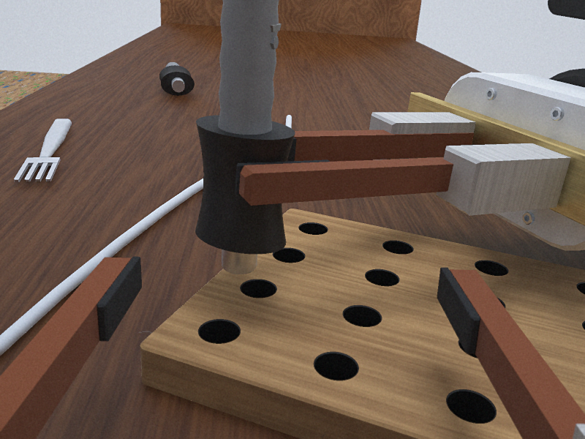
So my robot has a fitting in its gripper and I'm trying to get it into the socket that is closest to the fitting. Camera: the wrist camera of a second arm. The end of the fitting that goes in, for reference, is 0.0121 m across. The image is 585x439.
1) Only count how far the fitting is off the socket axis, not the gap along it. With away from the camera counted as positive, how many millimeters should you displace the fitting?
2.3 mm

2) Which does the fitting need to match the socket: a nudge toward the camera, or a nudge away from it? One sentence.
It needs a nudge away from the camera.

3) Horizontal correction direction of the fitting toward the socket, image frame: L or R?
R

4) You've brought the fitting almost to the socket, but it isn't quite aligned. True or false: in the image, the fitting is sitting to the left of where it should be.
True

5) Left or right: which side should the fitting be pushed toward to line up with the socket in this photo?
right
